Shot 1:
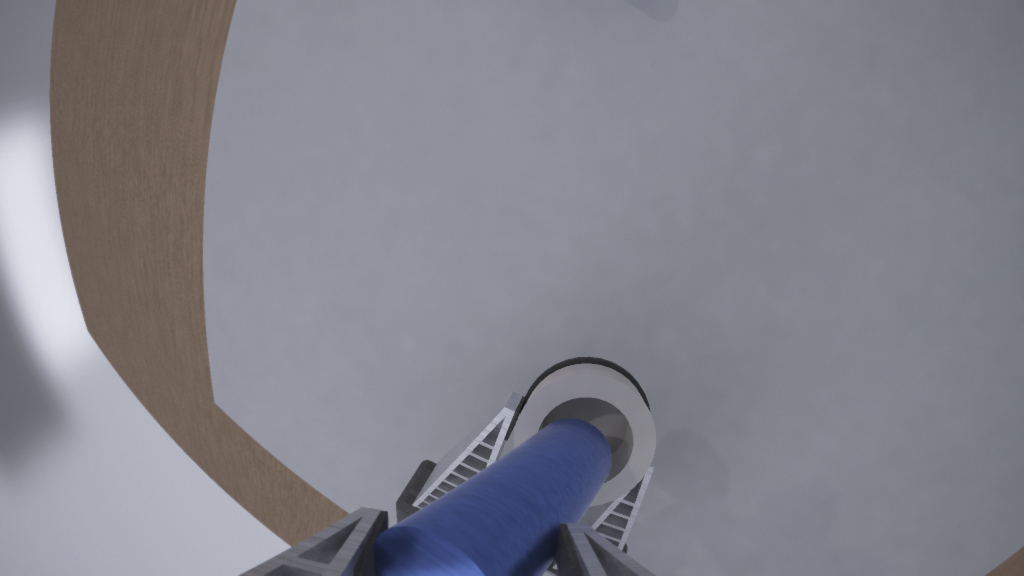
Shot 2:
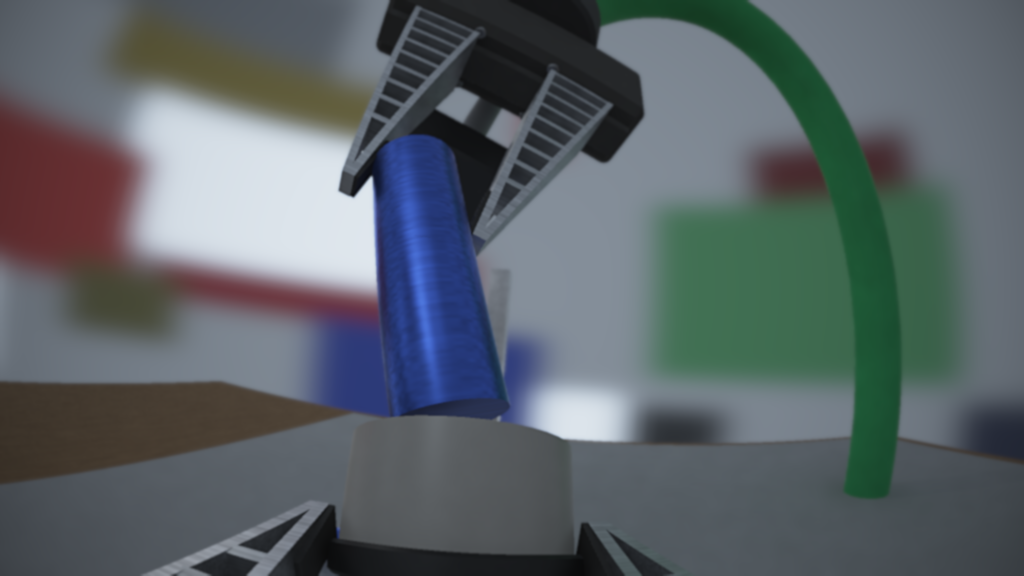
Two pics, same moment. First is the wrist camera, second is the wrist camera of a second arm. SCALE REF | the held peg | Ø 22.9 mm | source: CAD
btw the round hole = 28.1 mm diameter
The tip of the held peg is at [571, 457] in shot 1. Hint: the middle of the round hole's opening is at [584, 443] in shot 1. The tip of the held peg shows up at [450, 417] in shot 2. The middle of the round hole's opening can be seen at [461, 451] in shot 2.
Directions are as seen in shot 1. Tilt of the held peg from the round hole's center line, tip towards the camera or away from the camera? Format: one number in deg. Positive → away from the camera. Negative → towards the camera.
+1

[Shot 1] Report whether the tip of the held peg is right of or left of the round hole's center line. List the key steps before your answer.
Tip at [571, 457], round hole at [584, 443]
Gap along the axis ≈ 5.6 mm
Pushed straight in, it lands at [572, 450]
Its miss has a component of 12.0 px left
Scale that way ≈ 3.46 px/mm
Offset = 12.0 / 3.46 = 3.5 mm
Answer: Left

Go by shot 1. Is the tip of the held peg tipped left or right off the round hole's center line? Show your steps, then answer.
Tip at [571, 457]
50 mm back along its center line: [485, 543]
If it were straight, that would be at [560, 559]
The difference has a component of 76.3 px left
At about 5.83 px/mm, that's 76.3 / 5.83 = 13.1 mm
Its tail end leans asin(13.1 / 50) = 15° that way, so its tip points right
Answer: Right

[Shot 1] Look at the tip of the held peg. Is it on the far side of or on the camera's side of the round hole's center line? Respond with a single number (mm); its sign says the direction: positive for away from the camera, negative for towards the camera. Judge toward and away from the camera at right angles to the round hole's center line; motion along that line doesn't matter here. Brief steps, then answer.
Shot 1: tip at [571, 457], round hole at [584, 443]
Shot 2: tip at [450, 417], round hole at [461, 451]
Let g be the gap along the axis, d the offset away from shot 1's camera, and s the offset to the right in shot 1
s ≈ -3.5 mm
In shot 1 it looks 3.8 mm out along the axis: 0.33 g + 0.94 d + 0.04 s = 3.8
In shot 2 it looks 6.3 mm out along the axis: 0.97 g + 0.23 d - 0.09 s = 6.3
Solving: g = 5.6 mm, d = 2.2 mm
Answer: +2.2
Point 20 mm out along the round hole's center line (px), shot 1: [584, 470]
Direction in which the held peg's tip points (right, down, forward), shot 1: [0.42, 0.04, 0.91]
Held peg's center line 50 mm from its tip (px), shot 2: [419, 215]
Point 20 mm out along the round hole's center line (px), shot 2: [468, 359]
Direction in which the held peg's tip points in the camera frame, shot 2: [0.22, 0.84, -0.49]
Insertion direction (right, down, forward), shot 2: [-0.02, 0.80, -0.60]
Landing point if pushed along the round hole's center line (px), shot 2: [448, 446]

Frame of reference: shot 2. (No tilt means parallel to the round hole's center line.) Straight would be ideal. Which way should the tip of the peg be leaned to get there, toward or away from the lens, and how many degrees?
Toward the lens, 4°

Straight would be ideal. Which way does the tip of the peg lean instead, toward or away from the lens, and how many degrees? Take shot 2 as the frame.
Away from the lens, 4°

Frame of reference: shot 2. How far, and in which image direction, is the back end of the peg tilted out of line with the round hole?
15° to the left
